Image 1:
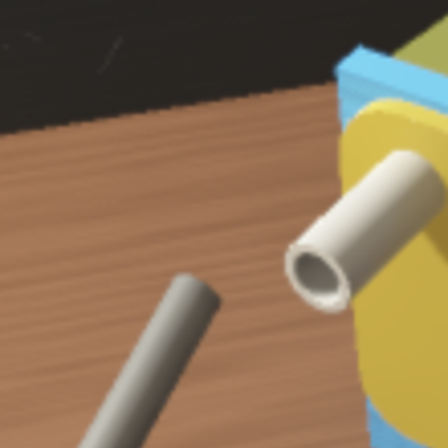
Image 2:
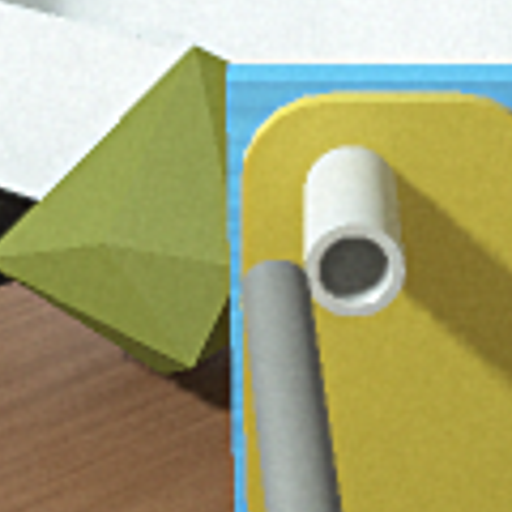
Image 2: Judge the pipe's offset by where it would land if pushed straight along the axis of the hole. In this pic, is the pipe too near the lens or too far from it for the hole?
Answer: Too near

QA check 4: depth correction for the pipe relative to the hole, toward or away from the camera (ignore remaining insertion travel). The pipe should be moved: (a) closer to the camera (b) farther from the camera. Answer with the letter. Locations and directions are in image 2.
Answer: b

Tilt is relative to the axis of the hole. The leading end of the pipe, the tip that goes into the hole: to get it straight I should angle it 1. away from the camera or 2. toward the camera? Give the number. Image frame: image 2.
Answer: 1

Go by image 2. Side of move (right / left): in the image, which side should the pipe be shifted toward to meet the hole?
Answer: Right

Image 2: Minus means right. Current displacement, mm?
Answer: 8.7 mm

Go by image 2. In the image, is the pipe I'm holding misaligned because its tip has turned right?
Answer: No

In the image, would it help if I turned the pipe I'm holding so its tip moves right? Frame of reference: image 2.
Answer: Yes
